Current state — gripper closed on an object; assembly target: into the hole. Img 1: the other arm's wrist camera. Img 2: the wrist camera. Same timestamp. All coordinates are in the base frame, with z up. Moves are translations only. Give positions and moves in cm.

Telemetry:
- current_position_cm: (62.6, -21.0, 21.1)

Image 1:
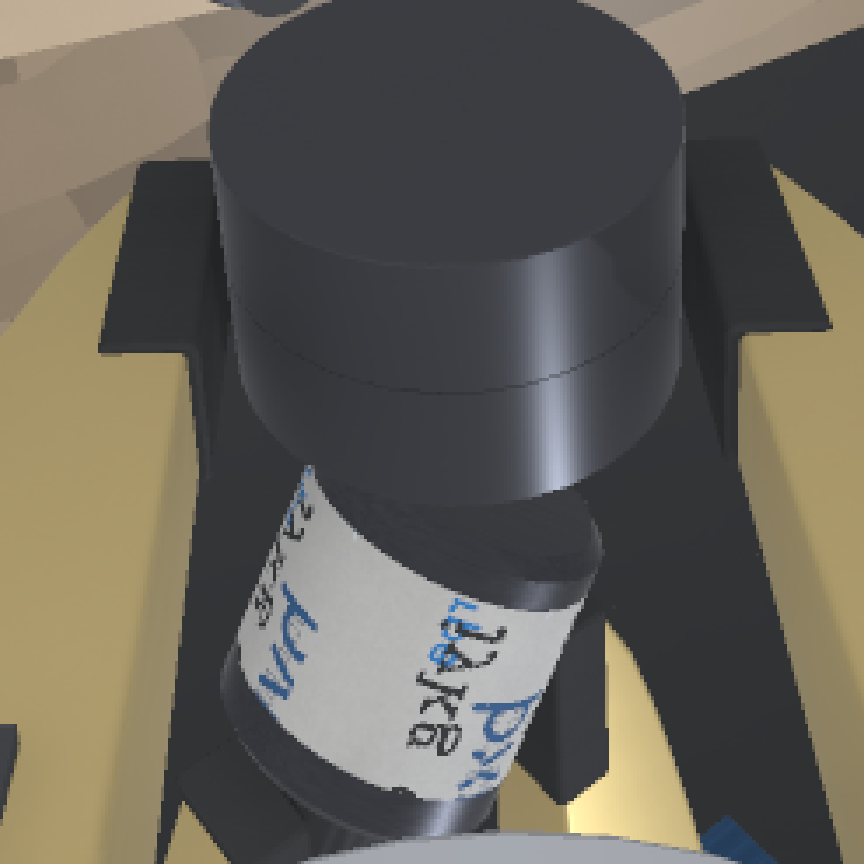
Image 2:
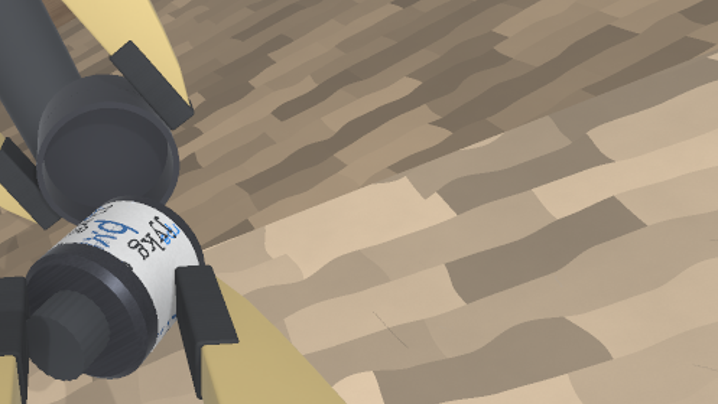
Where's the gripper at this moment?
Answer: (62.6, -21.0, 21.1)
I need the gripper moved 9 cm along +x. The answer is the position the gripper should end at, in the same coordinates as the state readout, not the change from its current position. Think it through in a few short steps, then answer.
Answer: Now at (62.6, -21.0, 21.1)
Move by (9.0, 0.0, 0.0)
x: 62.6 + 9.0 = 71.6
y: -21.0 + 0.0 = -21.0
z: 21.1 + 0.0 = 21.1
Answer: (71.6, -21.0, 21.1)
